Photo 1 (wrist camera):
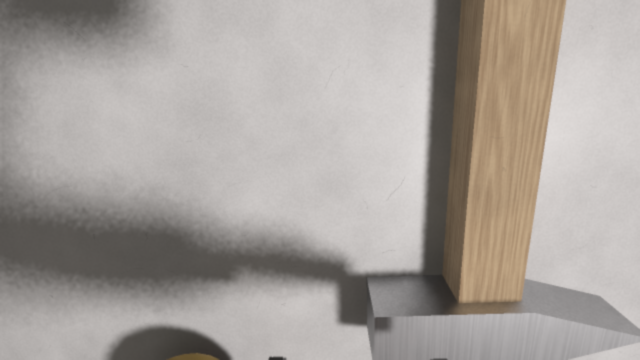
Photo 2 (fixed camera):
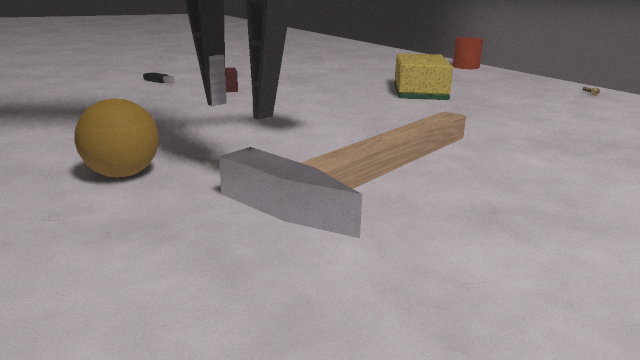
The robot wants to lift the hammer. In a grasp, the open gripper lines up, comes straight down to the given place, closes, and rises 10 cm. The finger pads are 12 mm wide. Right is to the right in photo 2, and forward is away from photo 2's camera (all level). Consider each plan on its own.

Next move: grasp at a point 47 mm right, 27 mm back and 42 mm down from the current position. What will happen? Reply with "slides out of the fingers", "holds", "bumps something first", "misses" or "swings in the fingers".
holds

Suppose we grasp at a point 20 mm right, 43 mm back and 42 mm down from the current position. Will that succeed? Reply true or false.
false

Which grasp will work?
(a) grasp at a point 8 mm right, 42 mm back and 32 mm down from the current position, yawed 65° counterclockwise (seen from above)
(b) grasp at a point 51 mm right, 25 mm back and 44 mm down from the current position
(b)

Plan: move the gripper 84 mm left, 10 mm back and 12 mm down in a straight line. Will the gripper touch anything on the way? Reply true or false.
true

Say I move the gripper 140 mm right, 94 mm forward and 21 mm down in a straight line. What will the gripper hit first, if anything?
Nothing
